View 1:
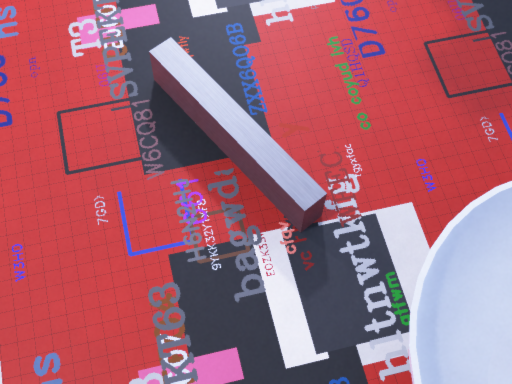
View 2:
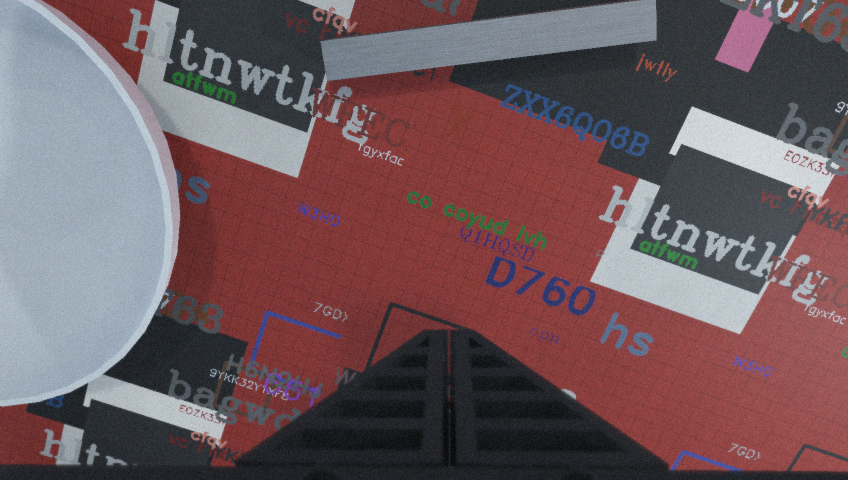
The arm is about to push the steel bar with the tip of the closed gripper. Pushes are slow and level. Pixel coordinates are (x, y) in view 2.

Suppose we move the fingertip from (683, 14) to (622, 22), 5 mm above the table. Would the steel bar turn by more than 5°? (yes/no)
no
